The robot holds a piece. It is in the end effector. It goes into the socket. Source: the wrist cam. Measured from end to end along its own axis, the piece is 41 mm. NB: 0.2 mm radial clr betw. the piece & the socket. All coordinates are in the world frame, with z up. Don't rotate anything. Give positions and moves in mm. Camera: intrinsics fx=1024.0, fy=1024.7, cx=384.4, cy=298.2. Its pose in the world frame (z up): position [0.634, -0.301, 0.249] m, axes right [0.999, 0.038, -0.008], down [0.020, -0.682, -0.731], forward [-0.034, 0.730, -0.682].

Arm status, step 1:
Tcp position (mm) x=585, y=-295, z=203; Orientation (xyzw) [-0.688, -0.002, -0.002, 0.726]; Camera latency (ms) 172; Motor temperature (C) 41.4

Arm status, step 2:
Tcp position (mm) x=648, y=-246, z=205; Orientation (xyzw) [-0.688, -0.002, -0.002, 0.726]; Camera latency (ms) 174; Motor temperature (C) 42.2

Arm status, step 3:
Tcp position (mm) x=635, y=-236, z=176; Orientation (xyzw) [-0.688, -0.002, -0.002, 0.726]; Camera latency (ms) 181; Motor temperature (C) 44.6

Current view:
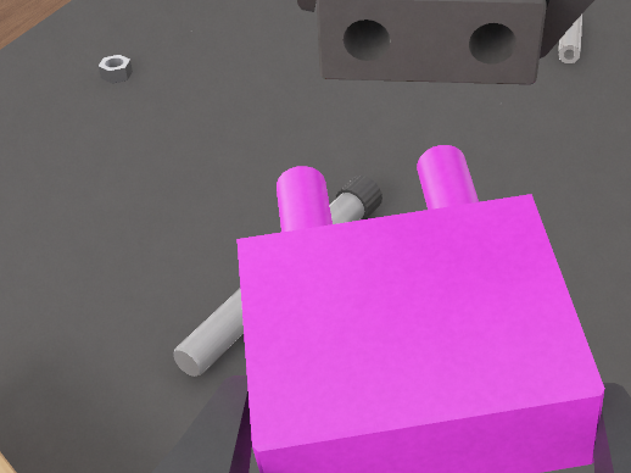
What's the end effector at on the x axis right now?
635

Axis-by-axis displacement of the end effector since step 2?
x=-13, y=10, z=-29
